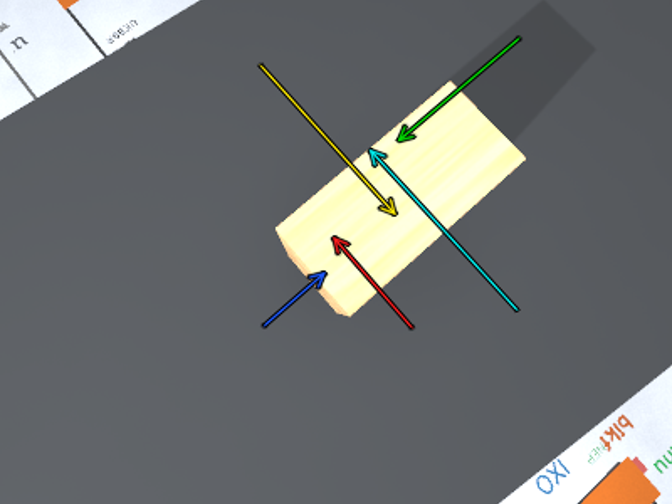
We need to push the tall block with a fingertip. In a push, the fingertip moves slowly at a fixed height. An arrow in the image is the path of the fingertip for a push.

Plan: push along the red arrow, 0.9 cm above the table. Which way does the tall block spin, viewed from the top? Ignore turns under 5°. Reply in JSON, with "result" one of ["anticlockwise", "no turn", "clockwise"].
{"result": "clockwise"}
